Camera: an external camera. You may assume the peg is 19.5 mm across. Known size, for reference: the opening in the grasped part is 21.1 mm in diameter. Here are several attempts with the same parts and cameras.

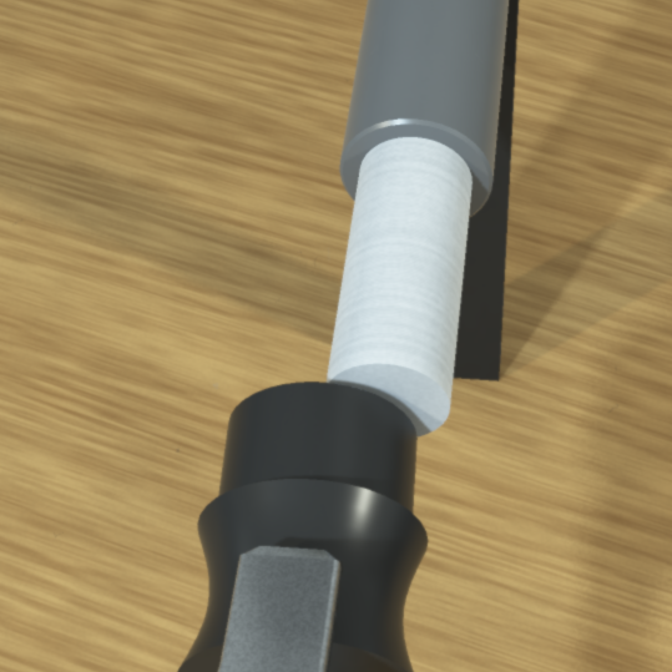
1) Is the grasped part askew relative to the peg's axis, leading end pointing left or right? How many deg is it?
left, 3 degrees
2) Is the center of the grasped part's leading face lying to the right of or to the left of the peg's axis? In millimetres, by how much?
left, 9.1 mm
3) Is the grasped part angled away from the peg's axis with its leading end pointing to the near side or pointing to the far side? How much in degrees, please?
near side, 3 degrees

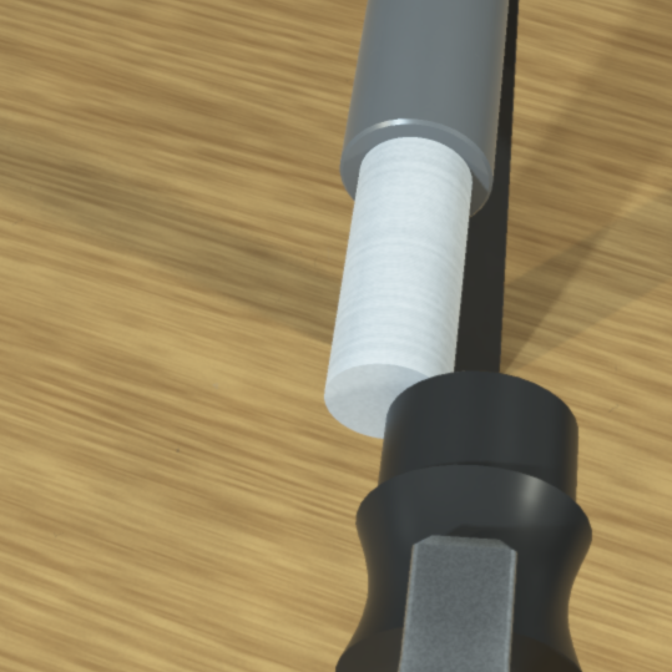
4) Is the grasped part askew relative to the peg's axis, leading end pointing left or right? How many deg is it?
0 degrees
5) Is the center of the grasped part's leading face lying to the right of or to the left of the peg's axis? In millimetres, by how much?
right, 15.0 mm
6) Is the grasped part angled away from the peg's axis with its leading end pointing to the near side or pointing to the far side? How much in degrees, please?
0 degrees

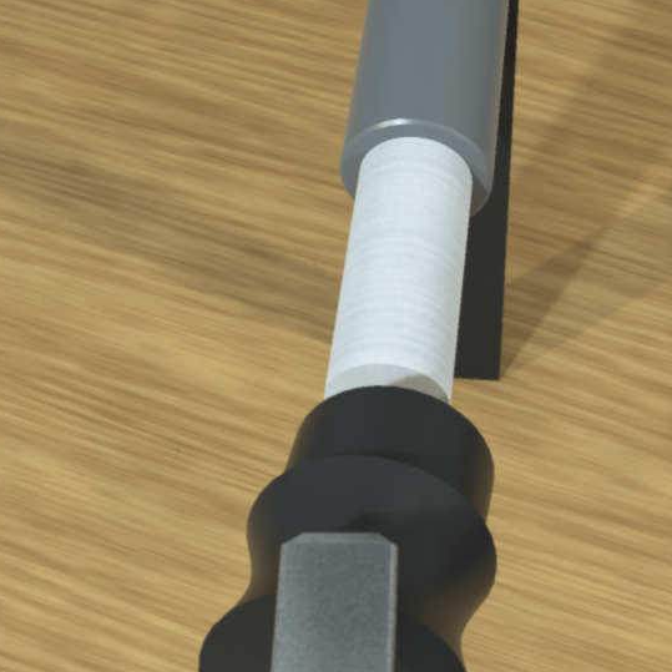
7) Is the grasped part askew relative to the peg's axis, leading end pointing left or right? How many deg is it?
right, 5 degrees
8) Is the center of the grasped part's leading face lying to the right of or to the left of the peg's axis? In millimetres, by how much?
right, 2.2 mm
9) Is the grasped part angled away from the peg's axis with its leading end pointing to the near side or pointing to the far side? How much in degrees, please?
far side, 14 degrees

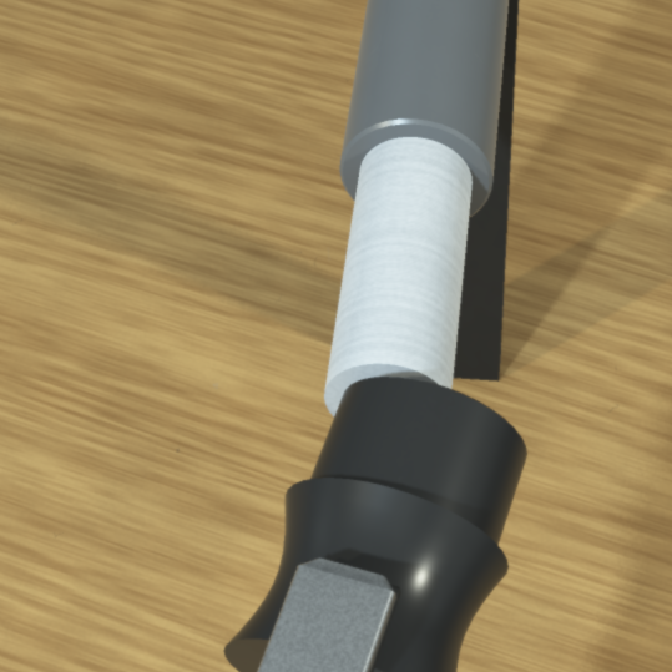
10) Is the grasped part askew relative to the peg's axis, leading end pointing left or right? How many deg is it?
right, 12 degrees
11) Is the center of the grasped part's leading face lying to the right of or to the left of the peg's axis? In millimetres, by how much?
right, 7.7 mm
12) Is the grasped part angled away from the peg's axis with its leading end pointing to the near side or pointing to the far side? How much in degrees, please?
near side, 11 degrees

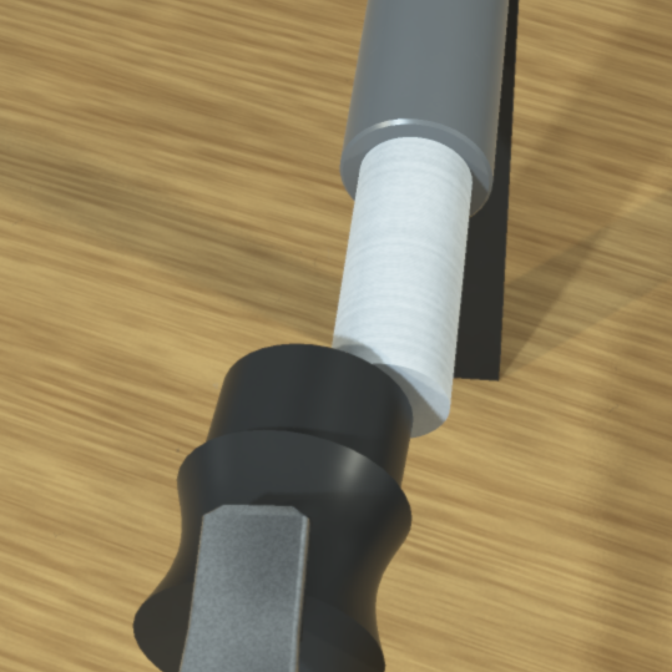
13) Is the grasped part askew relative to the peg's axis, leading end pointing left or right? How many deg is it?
right, 3 degrees
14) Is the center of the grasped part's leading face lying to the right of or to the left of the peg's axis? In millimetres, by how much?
left, 10.4 mm
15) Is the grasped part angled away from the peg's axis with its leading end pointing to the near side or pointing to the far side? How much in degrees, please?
far side, 2 degrees

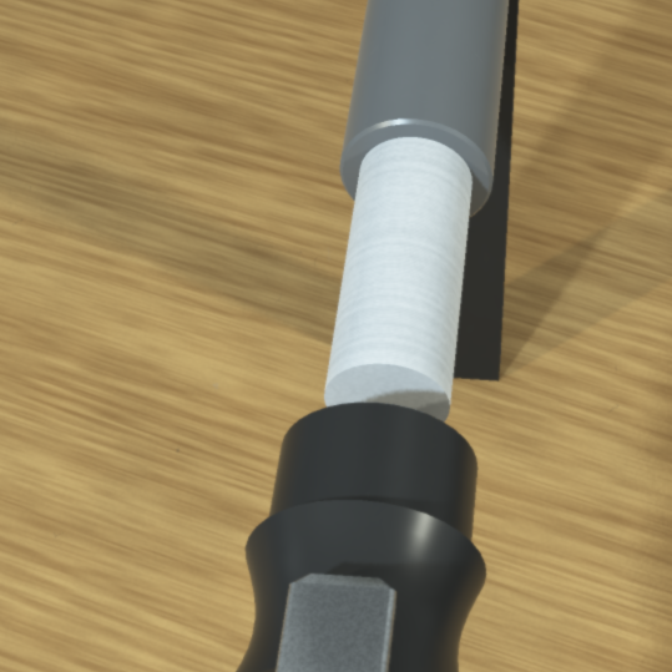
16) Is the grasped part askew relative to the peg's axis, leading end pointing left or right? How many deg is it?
0 degrees
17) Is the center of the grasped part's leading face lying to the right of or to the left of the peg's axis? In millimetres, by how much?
0.0 mm
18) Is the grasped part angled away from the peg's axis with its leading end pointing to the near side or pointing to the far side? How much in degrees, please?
0 degrees

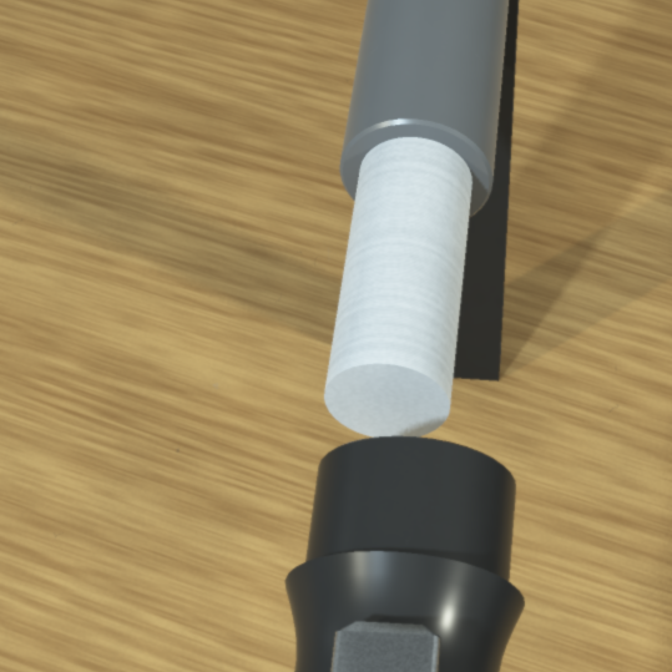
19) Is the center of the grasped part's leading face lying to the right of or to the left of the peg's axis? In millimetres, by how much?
right, 5.9 mm
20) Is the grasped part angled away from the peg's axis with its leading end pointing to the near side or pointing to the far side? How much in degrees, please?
near side, 10 degrees

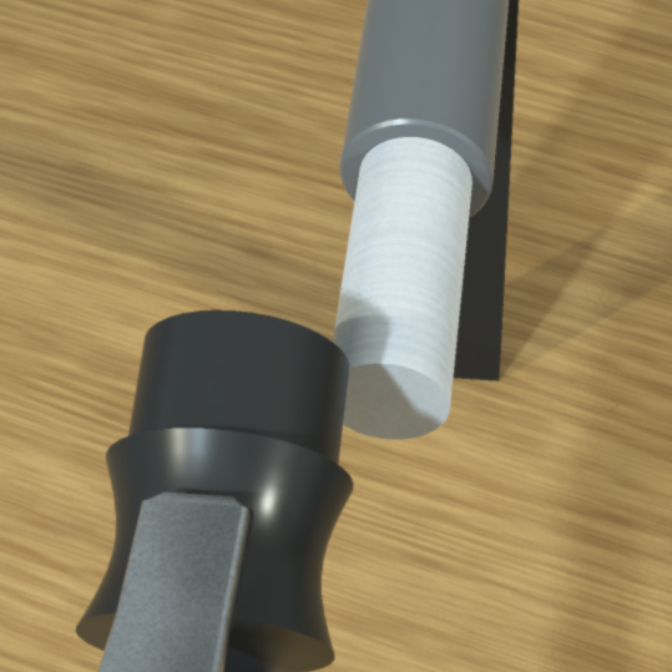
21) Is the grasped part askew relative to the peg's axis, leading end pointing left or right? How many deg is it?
left, 2 degrees
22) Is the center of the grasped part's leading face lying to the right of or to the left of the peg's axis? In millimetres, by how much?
left, 21.6 mm
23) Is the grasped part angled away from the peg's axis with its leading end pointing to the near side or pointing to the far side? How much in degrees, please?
near side, 14 degrees
